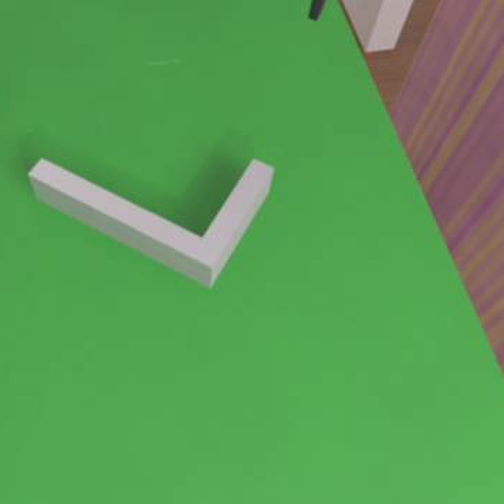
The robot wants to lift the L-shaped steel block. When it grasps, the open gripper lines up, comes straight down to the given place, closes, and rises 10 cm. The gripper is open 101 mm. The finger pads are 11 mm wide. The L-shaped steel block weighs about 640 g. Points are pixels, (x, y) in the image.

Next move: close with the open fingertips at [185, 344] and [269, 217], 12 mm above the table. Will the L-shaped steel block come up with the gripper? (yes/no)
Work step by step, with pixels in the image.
Way in: clear.
Between the pads: nothing. They close 4 mm to the side of it.
Answer: no
